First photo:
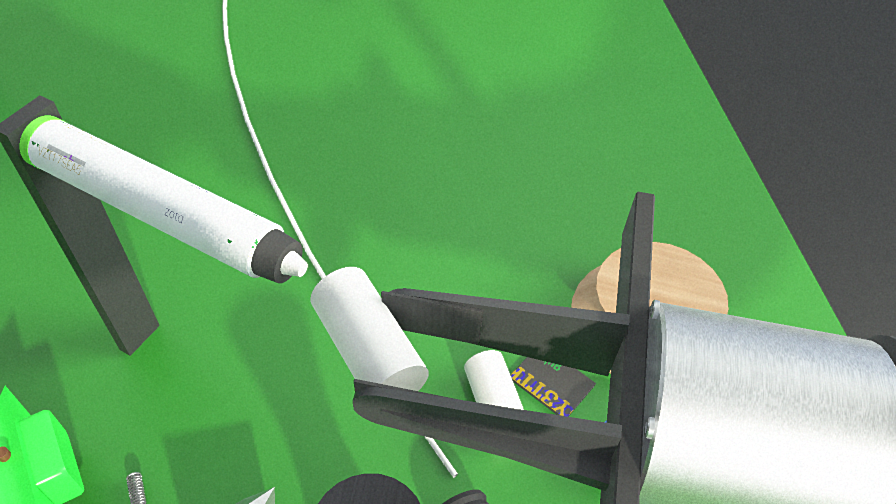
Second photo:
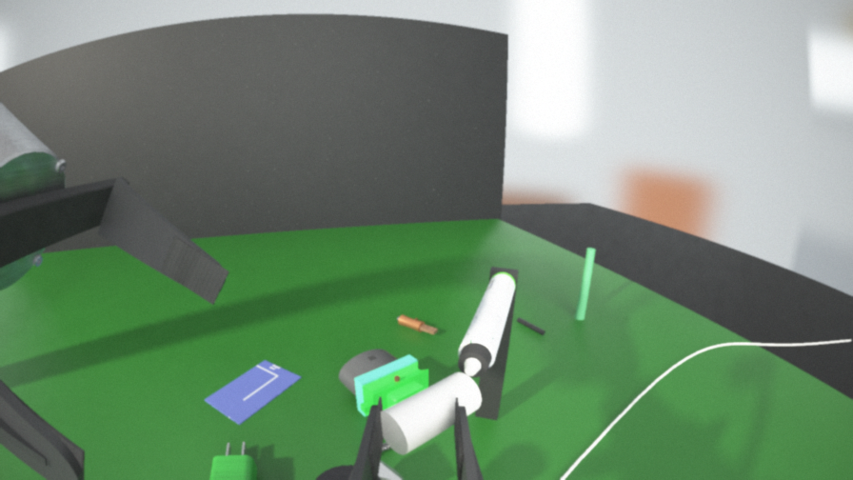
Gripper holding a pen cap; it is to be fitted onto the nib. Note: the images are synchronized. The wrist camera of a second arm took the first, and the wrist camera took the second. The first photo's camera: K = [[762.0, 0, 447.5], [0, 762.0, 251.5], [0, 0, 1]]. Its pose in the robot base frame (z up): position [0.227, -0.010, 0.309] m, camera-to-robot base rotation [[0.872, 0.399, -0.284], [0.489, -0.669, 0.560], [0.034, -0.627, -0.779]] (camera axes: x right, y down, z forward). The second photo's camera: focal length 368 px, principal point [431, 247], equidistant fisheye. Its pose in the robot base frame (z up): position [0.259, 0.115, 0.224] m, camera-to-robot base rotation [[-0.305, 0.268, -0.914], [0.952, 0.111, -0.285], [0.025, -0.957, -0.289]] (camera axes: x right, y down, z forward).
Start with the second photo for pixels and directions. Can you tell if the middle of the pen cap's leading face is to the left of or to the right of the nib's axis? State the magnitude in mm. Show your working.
Leading end at [465, 391], nib at [470, 371]
Gap along the axis ≈ 12.0 mm
Pushed straight on, it lands at [471, 375]
Its miss has a component of 2.7 px right
Scale that way ≈ 2.24 px/mm
Offset = 2.7 / 2.24 = 1.2 mm
Answer: Right, 1.2 mm
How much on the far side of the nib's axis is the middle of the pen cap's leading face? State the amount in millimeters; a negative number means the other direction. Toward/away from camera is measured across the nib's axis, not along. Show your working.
The second photo: leading end at [465, 391], nib at [470, 371]
The first photo: leading end at [338, 288], nib at [302, 269]
Let g be the gap along the axis, d the offset away from the second photo's camera, and s the offset to the right in the second photo
s ≈ 1.2 mm
In the second photo it looks 8.7 mm out along the axis: 0.6 g + 0.8 d = 8.7
In the first photo it looks 11.8 mm out along the axis: 0.9 g + 0.32 d + 0.29 s = 11.8
Solving: g = 12.1 mm, d = 1.8 mm
Answer: 1.8
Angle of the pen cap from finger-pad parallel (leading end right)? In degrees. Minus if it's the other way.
48
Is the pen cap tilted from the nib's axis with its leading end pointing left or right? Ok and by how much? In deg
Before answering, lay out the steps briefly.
Leading end at [465, 391]
30 mm back along its center line: [409, 423]
If it were straight, that would be at [445, 440]
The difference has a component of 40.2 px left
At about 2.75 px/mm, that's 40.2 / 2.75 = 14.6 mm
Its back end leans asin(14.6 / 30) = 29° that way, so its leading end points right
Answer: Right, 29°
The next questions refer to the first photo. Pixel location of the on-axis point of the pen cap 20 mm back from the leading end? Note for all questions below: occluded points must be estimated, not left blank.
[369, 338]
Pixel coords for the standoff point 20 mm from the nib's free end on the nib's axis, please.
[358, 297]
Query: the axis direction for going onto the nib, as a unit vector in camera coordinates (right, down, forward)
[-0.87, -0.40, 0.28]
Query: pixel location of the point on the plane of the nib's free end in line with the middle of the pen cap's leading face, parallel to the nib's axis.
[305, 272]
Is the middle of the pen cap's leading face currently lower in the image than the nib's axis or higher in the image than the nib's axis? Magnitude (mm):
Lower, 0.3 mm
